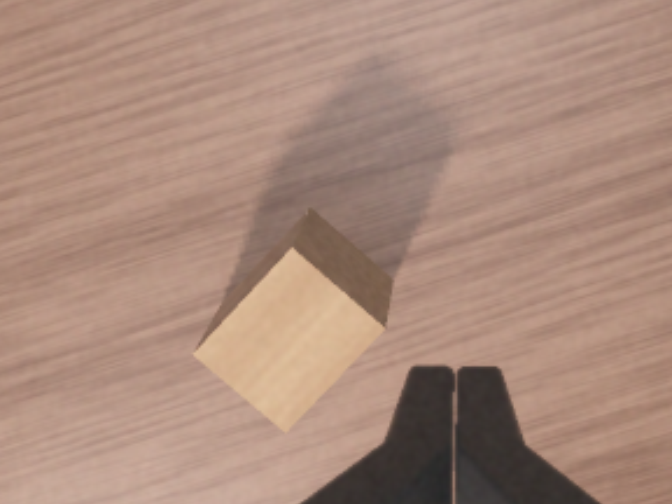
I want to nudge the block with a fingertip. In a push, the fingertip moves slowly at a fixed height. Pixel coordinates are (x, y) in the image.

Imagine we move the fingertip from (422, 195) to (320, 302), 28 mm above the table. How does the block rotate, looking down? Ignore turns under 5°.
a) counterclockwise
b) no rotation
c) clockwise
b
